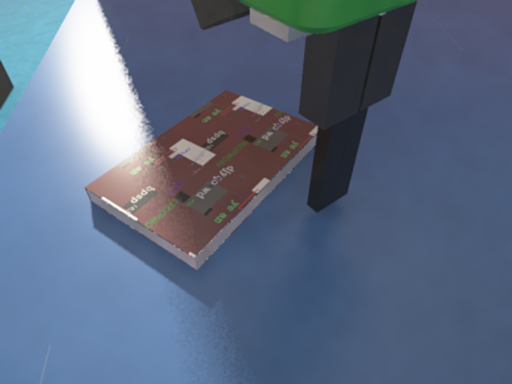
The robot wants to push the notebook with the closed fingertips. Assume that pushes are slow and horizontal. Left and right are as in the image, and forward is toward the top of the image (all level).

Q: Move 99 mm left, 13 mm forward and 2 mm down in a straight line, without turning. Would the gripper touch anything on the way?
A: Yes.
